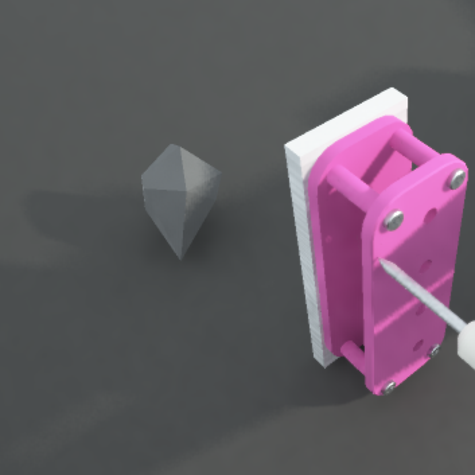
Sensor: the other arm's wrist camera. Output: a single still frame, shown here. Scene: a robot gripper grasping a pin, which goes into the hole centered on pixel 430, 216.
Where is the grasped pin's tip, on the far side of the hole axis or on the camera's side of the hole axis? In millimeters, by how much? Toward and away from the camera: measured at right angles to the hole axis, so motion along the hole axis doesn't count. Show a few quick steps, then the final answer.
Tip at x=377, y=257, hole at x=430, y=216
Gap along the axis ≈ 0.1 mm
Pushed straight in, it lands at x=377, y=257
Its miss has a component of 15.9 px towards the camera
Scale that way ≈ 2.12 px/mm
Offset = 15.9 / 2.12 = 7.5 mm
Final answer: 7.5 mm to the camera's side
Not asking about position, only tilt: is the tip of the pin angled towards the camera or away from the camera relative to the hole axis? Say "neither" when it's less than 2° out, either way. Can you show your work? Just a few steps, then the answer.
If it were straight, the pin would be seen about 61° from end-on
It's seen about 61° from end-on
Its rear end leans 61 - 61 = 0°
Final answer: neither
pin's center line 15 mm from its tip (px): x=425, y=297
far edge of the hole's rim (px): x=433, y=219
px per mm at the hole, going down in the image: 4.4
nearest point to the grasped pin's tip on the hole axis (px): x=430, y=216
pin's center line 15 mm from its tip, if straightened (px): x=425, y=297
